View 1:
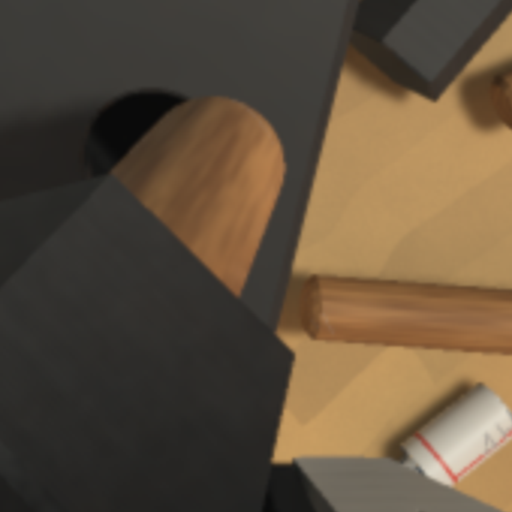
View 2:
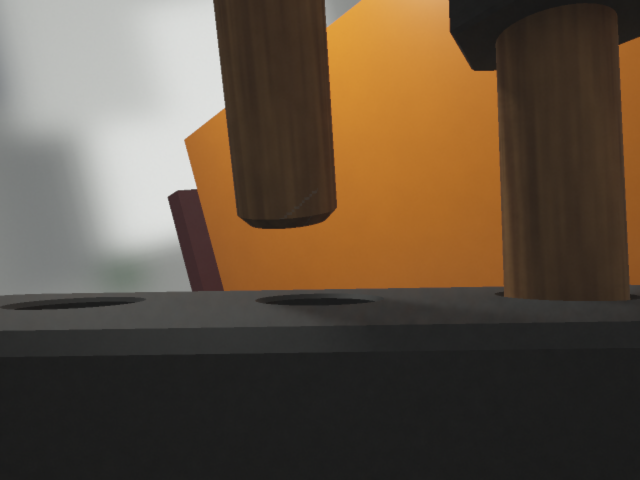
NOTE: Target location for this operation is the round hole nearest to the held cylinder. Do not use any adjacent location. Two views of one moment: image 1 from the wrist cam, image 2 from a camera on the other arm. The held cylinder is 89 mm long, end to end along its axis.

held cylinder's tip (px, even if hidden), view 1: (217, 160)
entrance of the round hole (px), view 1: (151, 157)
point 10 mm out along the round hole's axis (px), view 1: (159, 190)
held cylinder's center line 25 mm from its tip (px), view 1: (174, 225)
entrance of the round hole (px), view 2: (319, 298)
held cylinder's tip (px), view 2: (288, 221)
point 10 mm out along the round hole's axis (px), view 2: (318, 212)
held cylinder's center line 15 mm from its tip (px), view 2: (277, 97)
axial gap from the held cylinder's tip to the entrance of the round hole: 9.4 mm
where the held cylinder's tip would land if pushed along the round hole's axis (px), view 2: (289, 295)
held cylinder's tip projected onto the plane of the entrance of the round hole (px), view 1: (205, 131)
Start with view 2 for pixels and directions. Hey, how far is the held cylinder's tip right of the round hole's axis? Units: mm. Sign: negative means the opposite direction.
-3.6
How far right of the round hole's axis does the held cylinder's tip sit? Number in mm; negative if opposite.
-3.6
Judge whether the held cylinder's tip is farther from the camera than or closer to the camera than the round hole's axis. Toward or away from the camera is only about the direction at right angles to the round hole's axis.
farther
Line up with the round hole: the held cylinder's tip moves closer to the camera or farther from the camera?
closer
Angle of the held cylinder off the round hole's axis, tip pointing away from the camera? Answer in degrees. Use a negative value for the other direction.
15.4
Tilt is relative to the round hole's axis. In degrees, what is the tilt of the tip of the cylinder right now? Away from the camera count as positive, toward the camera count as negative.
+15.4°
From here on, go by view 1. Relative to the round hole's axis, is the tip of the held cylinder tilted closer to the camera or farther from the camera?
farther
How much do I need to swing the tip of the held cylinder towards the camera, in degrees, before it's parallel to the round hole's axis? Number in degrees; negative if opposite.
10.4
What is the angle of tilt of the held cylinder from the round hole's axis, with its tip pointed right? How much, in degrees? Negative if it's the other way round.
11.9
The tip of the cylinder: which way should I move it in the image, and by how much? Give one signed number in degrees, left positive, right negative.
11.9°
